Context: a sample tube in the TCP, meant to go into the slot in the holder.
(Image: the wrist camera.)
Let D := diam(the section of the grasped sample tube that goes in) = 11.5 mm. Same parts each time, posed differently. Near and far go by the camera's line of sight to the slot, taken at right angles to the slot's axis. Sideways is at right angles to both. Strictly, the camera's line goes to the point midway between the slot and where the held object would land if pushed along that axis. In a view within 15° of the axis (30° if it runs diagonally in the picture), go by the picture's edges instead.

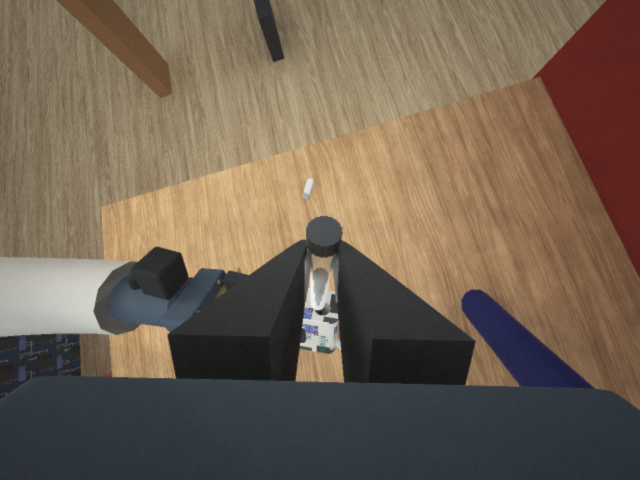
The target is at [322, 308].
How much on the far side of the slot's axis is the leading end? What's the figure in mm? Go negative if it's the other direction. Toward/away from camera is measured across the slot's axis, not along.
2

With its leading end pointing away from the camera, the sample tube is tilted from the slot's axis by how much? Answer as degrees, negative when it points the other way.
18
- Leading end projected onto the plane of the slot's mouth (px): [318, 306]

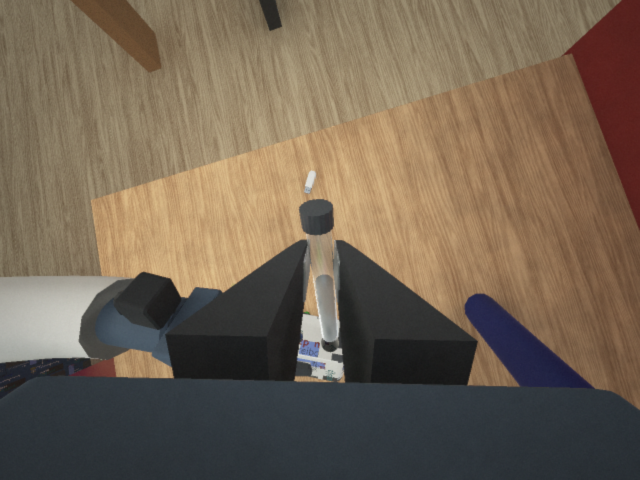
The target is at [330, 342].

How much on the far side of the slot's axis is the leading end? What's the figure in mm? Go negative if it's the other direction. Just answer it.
3

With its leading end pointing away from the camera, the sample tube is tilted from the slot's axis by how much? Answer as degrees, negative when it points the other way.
-6
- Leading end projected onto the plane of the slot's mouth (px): [329, 338]

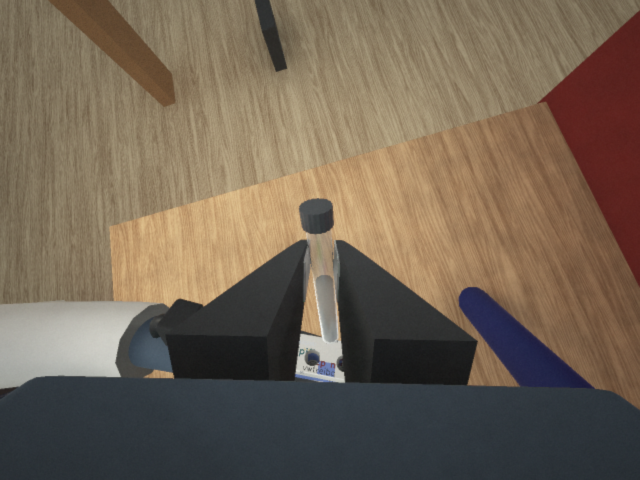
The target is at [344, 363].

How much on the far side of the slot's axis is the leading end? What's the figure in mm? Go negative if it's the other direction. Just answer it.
0

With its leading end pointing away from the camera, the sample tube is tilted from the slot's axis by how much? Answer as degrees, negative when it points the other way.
-2
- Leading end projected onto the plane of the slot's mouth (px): [328, 359]

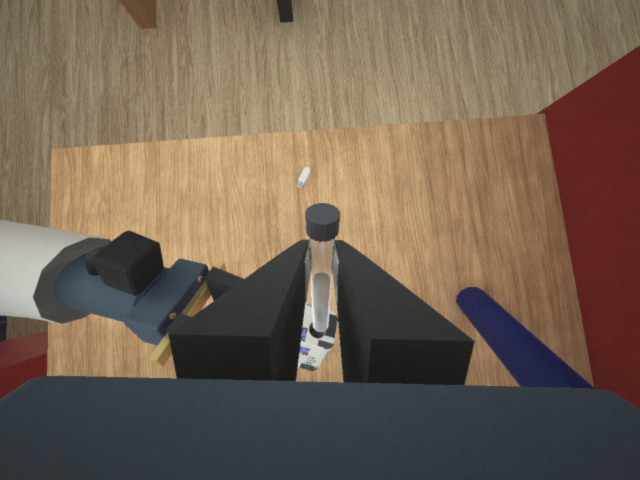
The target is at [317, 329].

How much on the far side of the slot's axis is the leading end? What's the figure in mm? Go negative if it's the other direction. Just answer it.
4

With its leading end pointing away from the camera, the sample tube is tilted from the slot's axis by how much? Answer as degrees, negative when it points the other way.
5
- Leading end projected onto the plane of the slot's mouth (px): [320, 325]

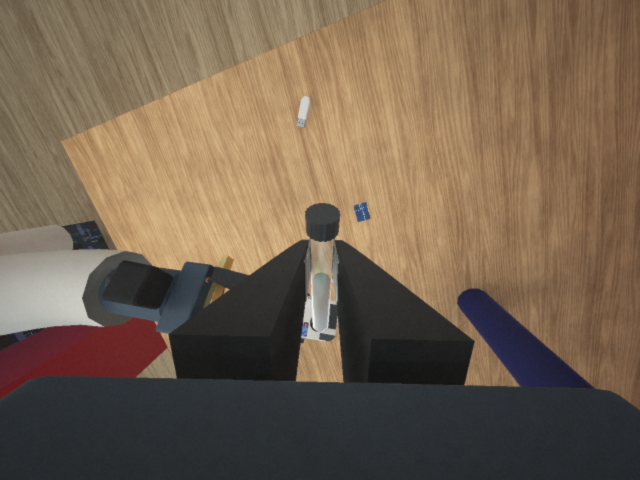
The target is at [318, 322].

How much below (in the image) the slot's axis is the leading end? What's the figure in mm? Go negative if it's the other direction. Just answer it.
2

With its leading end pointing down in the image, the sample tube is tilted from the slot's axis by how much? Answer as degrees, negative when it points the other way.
21
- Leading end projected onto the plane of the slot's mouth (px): [320, 325]

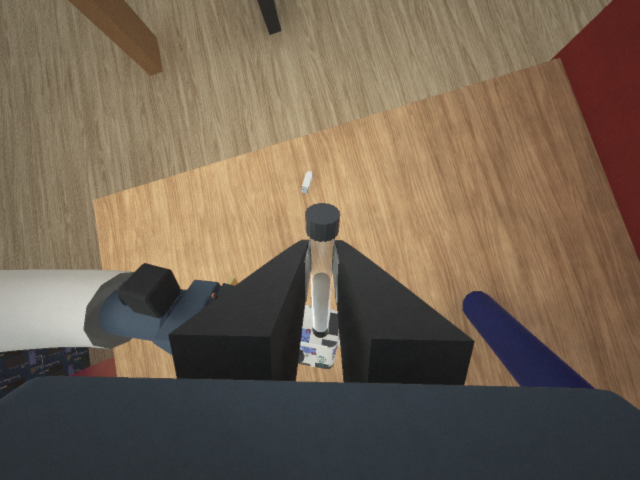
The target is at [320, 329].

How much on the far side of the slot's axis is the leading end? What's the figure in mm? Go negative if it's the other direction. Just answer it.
0

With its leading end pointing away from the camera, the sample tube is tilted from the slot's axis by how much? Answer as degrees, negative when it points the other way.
0
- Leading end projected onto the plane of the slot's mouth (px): [320, 329]

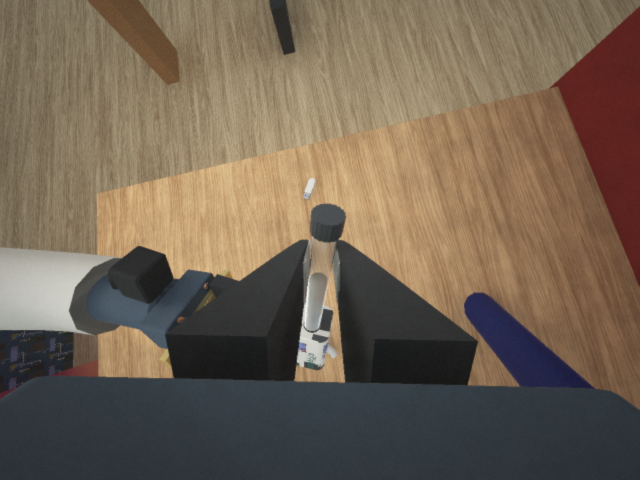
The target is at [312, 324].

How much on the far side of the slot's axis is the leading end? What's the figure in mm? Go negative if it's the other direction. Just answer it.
0

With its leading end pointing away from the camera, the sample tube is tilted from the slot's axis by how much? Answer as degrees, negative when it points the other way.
4
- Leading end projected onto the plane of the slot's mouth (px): [312, 324]

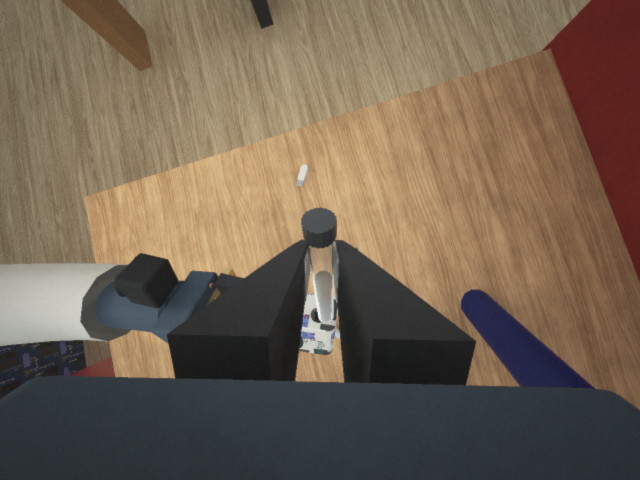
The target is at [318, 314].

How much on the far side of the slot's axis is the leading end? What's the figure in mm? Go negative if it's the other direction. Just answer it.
-2

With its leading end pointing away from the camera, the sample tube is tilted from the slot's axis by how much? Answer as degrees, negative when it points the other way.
5
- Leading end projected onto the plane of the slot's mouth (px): [325, 317]
